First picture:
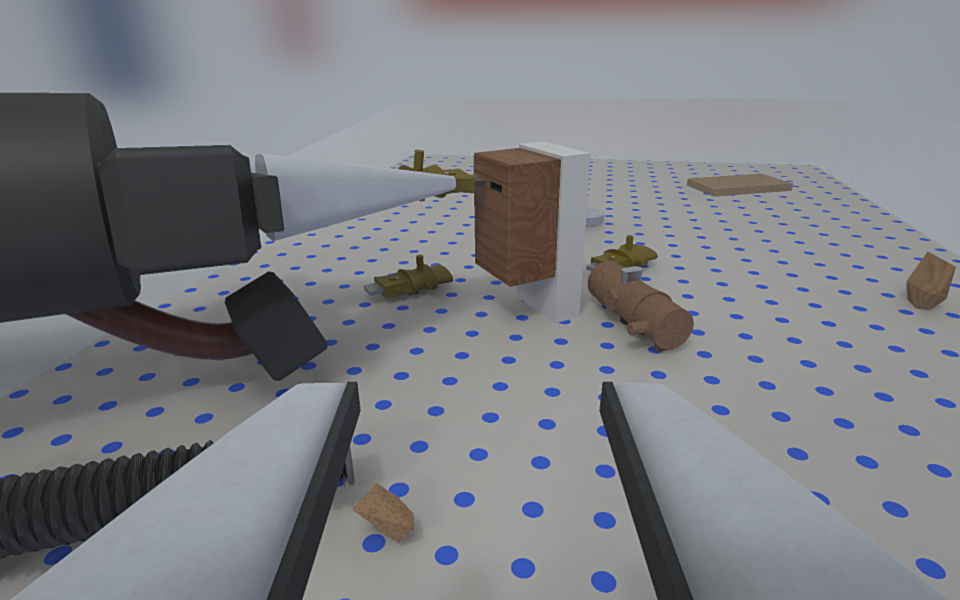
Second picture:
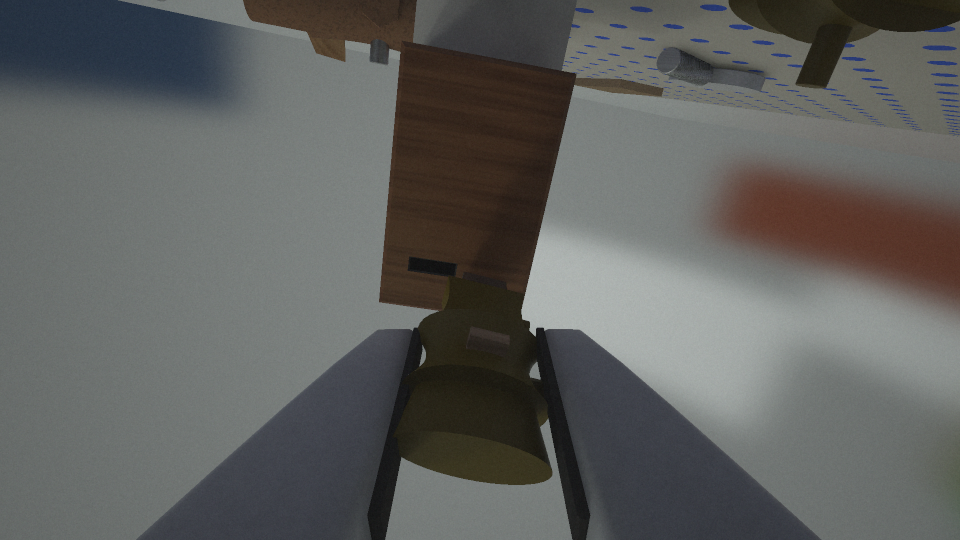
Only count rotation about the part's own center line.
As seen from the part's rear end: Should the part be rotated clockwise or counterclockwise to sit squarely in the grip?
counterclockwise
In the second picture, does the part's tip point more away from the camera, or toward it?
away
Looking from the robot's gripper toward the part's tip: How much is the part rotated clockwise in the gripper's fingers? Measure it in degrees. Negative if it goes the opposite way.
15
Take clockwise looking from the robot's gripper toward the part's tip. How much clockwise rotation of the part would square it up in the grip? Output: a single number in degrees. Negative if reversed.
-15
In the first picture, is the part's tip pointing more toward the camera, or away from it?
away
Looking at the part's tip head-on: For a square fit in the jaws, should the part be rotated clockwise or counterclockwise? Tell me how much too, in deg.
clockwise, 15°
